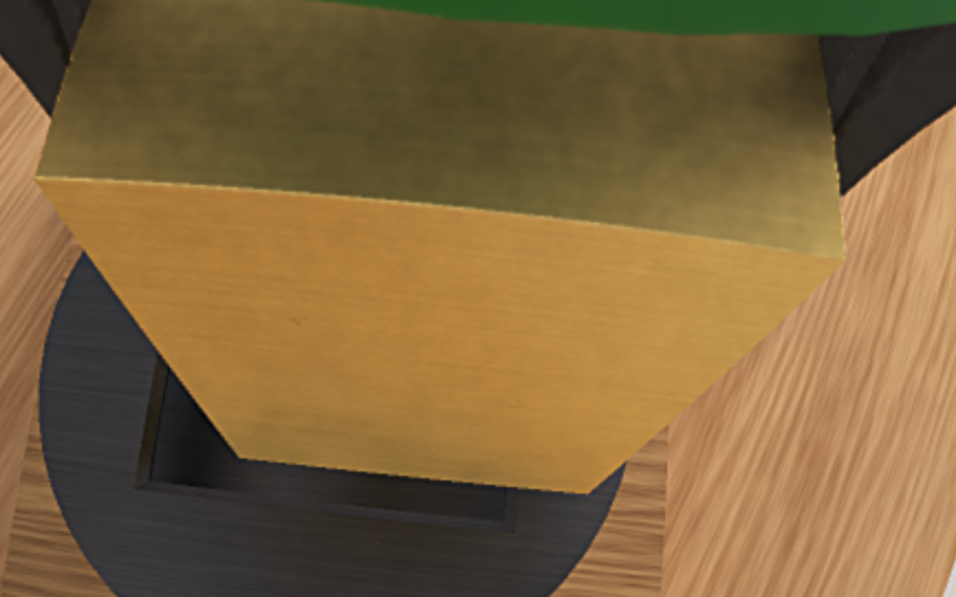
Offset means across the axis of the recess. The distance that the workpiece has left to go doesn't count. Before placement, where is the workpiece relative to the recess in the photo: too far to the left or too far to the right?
It's too far to the right.
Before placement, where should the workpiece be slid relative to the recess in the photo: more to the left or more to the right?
It should be slid more to the left.
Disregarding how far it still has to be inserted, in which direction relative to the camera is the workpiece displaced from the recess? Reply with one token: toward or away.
toward
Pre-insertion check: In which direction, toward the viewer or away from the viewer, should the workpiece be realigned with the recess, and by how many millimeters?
Away from the viewer, 3.5 mm
